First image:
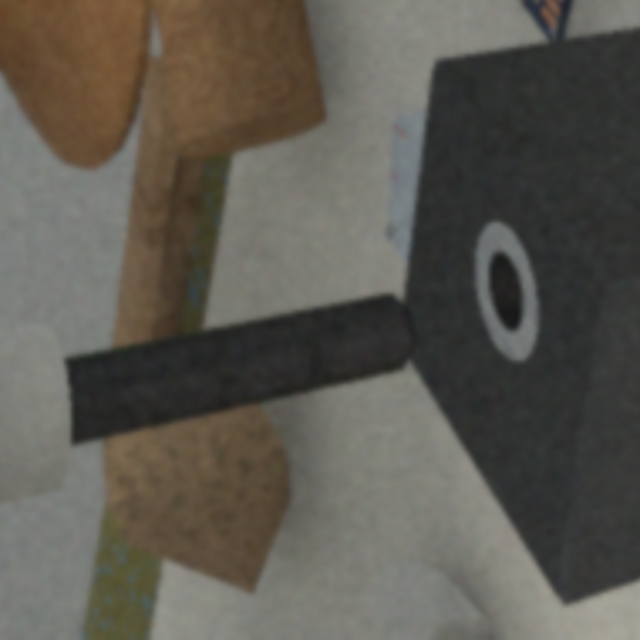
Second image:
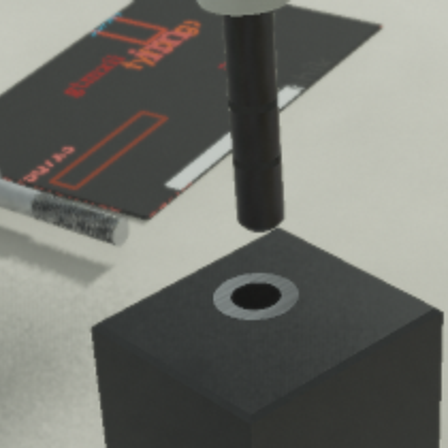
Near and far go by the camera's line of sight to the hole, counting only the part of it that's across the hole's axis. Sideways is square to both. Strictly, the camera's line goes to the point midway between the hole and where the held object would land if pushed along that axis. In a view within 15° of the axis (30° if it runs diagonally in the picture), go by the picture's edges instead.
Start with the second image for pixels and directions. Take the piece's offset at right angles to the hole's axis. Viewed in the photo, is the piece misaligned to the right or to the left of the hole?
Right
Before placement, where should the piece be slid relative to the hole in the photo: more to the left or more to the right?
It should be slid more to the left.
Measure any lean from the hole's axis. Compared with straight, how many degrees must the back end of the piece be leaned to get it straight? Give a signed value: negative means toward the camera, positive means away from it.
-3°
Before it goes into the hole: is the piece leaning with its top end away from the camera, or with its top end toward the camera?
away
